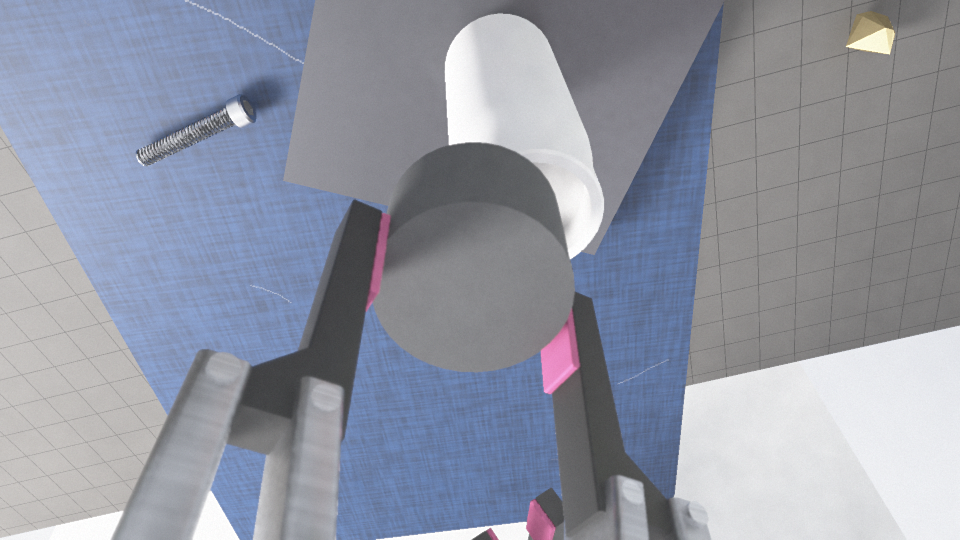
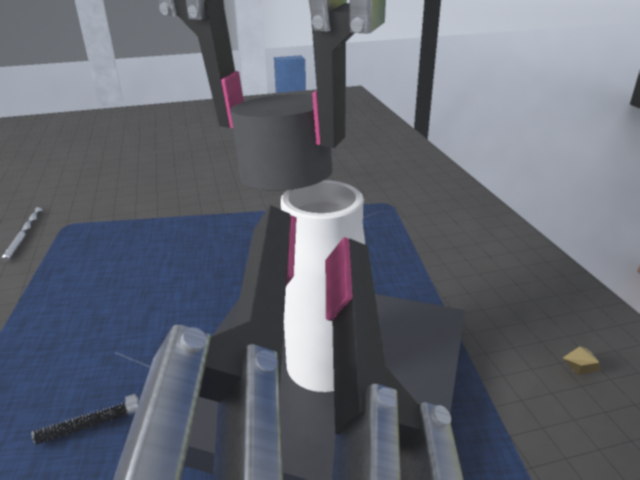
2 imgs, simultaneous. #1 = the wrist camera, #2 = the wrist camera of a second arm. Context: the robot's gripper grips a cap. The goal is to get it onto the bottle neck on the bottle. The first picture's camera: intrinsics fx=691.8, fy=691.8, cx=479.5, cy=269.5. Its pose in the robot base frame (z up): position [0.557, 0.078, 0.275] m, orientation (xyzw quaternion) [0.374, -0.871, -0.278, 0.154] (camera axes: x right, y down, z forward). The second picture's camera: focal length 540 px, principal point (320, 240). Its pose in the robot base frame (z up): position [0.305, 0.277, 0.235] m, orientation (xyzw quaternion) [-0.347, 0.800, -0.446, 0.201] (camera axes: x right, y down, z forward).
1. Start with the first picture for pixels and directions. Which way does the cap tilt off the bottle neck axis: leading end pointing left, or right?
Right

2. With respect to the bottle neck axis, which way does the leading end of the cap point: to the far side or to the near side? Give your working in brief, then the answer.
If it were straight, the cap would be seen about 33° from end-on
It's seen about 28° from end-on
Its back end leans 33 - 28 = 5° to the near side, so its leading end points to the far side
Final answer: Far side

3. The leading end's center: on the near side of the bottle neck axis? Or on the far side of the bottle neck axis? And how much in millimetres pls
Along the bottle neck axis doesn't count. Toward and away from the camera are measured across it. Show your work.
The first picture: leading end at (473, 222), bottle neck at (532, 215)
The second picture: leading end at (286, 174), bottle neck at (322, 197)
Let g be the gap along the axis, d the offset away from the first picture's camera, and s the offset to the right in the first picture
s ≈ -15.1 mm
In the first picture it looks -1.6 mm out along the axis: 0.55 g + 0.83 d + 0.06 s = -1.6
In the second picture it looks 10.8 mm out along the axis: 0.89 g - 0.45 d + 0.07 s = 10.8
Solving: g = 9.7 mm, d = -7.2 mm
Final answer: Near side, 7.2 mm
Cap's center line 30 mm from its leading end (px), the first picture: (472, 289)
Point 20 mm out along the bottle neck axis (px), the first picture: (542, 260)
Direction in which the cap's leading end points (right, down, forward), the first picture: [0.00, -0.53, 0.85]
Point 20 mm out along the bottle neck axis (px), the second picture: (321, 156)
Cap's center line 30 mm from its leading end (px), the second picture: (279, 108)
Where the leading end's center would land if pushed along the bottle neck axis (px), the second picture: (287, 193)
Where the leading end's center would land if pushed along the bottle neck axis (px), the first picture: (471, 201)

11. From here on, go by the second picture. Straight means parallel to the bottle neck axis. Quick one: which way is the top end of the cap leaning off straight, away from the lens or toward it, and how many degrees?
Away from the lens, 5°

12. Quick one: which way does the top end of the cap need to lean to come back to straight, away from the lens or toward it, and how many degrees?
Toward the lens, 5°
